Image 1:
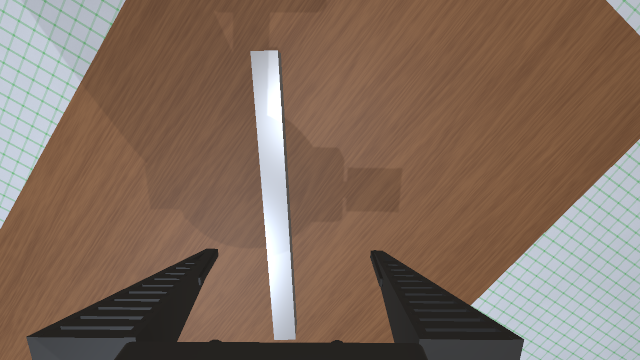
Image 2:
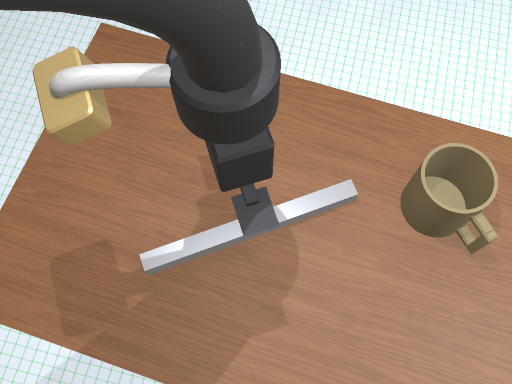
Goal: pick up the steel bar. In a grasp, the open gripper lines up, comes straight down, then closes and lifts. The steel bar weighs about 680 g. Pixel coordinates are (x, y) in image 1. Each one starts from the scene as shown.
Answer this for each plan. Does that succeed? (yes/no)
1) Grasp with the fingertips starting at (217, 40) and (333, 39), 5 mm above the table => no
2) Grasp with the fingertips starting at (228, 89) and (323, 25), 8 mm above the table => no
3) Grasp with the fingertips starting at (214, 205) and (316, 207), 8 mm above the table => yes
